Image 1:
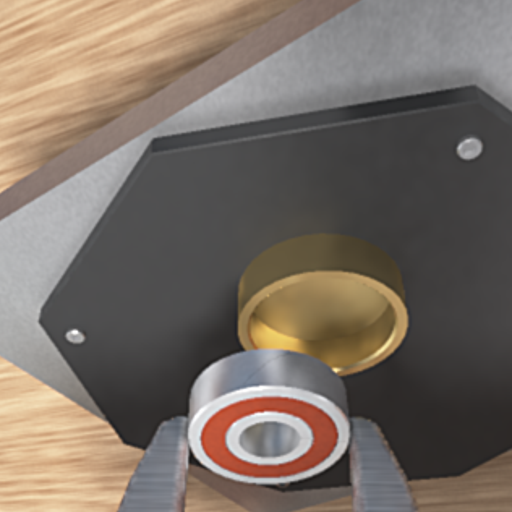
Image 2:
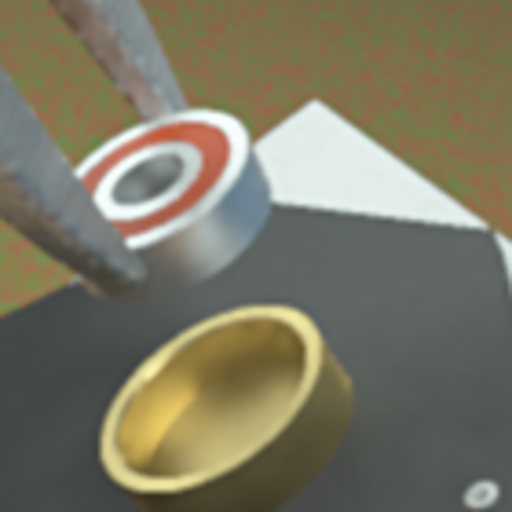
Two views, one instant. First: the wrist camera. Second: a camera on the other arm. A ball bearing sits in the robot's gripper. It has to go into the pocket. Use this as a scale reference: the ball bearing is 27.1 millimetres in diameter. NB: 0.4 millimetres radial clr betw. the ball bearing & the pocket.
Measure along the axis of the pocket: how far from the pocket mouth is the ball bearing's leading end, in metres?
0.0192 m

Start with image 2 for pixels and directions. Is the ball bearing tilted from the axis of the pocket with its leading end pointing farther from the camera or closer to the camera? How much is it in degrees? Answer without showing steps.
Farther, 4 deg

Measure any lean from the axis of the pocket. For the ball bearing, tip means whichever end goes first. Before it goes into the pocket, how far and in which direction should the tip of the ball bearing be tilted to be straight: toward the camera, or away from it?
4° toward the camera

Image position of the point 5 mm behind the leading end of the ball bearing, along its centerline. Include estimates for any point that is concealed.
[157, 198]

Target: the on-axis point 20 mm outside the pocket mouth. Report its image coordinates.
[129, 285]

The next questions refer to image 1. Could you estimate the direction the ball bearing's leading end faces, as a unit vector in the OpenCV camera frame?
[-0.02, -0.77, 0.64]

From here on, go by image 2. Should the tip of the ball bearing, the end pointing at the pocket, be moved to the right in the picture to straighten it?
Yes

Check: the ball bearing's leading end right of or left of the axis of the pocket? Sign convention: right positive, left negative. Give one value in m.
0.0087

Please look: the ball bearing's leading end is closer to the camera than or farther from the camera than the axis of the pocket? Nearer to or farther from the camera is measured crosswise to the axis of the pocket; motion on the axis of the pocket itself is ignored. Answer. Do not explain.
Farther

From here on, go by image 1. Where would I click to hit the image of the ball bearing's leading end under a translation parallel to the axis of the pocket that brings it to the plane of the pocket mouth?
[267, 316]

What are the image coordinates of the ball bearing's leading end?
[268, 402]

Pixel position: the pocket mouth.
[322, 329]

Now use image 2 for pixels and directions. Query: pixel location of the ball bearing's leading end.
[173, 228]

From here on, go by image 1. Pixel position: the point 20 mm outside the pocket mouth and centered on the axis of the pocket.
[327, 417]

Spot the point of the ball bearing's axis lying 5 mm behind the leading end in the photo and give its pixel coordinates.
[269, 425]

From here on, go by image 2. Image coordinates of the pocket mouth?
[208, 395]

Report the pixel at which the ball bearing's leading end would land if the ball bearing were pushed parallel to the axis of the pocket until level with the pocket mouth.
[246, 333]
